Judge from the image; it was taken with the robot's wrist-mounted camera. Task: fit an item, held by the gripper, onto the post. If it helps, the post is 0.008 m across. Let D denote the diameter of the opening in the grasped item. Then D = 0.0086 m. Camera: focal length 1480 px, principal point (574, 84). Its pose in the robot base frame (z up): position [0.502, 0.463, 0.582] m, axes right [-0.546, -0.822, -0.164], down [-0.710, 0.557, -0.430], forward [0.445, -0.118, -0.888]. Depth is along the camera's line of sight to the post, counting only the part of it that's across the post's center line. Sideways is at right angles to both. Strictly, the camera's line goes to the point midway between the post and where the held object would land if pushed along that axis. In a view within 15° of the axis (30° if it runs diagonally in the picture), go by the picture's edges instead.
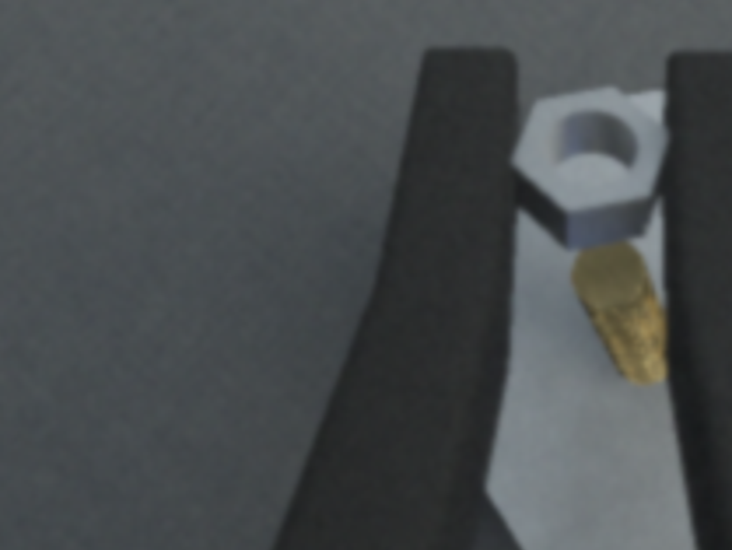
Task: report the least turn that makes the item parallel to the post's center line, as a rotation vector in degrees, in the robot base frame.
[-15, -6, 0]

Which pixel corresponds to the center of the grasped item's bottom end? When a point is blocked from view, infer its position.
(590, 190)

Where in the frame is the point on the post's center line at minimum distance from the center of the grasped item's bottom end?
(585, 223)

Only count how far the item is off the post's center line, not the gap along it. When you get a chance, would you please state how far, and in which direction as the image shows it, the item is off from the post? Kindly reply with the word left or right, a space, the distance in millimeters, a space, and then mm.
right 1.6 mm

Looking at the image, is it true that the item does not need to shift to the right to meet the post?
Yes

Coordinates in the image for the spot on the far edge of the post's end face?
(594, 239)

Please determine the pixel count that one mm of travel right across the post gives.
9.8

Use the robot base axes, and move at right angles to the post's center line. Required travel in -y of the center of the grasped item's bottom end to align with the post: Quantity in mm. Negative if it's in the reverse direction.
-2.2

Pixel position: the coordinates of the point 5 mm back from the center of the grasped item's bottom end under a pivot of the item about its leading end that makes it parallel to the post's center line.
(582, 170)

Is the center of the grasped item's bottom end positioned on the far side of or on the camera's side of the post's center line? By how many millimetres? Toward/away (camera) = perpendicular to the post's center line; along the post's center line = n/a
2.8 mm to the far side

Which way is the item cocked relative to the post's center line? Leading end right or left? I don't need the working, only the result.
left

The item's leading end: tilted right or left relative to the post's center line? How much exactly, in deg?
14° left

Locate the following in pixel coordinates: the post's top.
(607, 271)

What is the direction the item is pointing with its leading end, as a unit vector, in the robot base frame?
[-0.11, 0.26, -0.96]

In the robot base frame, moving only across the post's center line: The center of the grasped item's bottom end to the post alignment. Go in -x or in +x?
-x

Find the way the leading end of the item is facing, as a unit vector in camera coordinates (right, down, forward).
[0.00, 0.64, 0.77]

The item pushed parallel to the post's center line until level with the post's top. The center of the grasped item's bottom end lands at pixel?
(612, 241)
